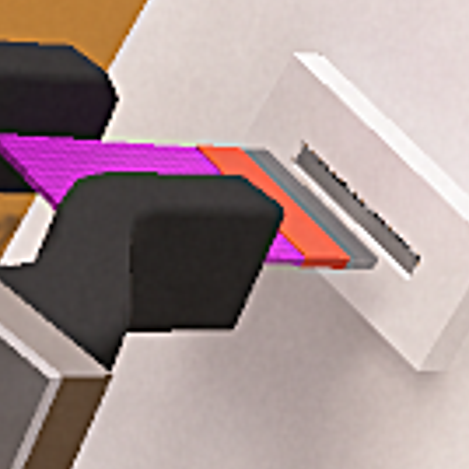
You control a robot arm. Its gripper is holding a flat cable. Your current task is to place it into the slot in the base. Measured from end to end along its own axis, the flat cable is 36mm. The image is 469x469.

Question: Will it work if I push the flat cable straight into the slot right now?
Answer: Yes. It's lined up and straight, so guide it straight in.
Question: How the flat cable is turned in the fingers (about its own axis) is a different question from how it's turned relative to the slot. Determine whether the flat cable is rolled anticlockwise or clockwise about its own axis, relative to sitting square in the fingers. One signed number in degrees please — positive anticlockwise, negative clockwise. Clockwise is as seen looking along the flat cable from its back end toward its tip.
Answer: -7
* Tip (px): (319, 209)
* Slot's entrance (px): (354, 209)
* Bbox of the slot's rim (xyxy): [291, 144, 418, 276]
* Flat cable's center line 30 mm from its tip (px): (93, 197)
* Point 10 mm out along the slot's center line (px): (283, 207)
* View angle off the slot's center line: 39°
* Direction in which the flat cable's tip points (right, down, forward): [0.69, 0.08, 0.72]
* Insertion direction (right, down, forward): [0.69, 0.07, 0.72]
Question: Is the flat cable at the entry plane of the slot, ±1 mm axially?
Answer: No
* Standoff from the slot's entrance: 0.5 cm
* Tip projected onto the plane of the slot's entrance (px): (354, 210)
